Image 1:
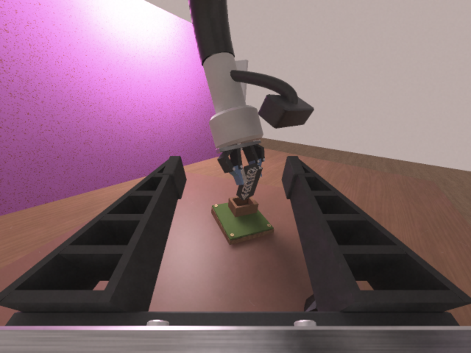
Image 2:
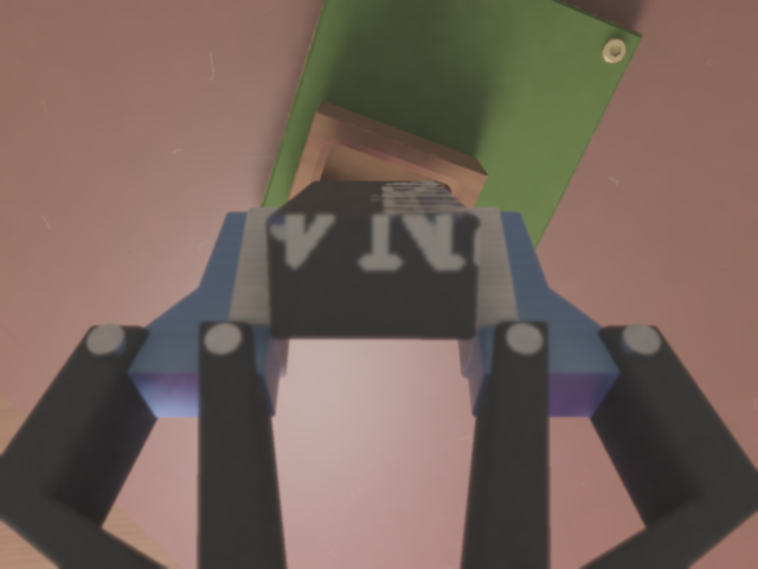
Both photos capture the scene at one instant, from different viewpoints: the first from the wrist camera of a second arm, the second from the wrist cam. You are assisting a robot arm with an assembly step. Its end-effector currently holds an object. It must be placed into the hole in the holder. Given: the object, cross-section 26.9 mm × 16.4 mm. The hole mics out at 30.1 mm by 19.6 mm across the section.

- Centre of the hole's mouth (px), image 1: (243,200)
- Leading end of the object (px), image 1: (244,195)
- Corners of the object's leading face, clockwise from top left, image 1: (236,195), (246,190), (253,195), (242,200)
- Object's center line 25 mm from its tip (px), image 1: (248,183)
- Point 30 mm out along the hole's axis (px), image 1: (245,185)
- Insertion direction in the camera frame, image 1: [-0.09, 0.89, 0.45]
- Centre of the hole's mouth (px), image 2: (380,206)
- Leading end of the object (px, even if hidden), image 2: (374,218)
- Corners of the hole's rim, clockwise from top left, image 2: (332,143), (456,189), (424,263), (305,222)
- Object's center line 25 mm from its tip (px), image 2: (374,238)
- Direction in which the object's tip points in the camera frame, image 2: [0.01, -0.23, 0.97]
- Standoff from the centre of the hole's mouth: 10 mm
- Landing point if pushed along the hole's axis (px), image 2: (374,205)
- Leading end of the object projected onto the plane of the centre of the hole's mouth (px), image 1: (244,200)
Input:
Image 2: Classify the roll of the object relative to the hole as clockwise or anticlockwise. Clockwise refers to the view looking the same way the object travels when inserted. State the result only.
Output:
Anticlockwise
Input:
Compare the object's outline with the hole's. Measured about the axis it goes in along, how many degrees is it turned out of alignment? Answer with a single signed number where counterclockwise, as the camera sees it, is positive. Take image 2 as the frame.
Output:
+20 degrees
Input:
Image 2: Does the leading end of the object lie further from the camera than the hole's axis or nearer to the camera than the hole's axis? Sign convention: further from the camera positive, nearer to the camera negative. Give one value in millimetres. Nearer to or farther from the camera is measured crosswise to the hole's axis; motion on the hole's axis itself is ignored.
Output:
0
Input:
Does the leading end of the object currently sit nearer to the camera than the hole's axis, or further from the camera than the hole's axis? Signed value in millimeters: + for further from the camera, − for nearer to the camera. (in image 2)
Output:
0
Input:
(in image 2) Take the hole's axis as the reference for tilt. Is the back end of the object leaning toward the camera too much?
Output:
Yes
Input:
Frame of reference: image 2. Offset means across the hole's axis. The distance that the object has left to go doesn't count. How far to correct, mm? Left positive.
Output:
-1 mm
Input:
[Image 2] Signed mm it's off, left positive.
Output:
1 mm
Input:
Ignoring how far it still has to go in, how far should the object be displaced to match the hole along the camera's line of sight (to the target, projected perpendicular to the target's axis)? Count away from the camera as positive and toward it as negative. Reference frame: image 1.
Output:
-1 mm
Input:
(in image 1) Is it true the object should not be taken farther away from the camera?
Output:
Yes
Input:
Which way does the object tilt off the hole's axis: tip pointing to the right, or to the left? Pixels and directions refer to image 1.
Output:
Left
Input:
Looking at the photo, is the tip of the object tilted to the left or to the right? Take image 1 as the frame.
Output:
To the left.
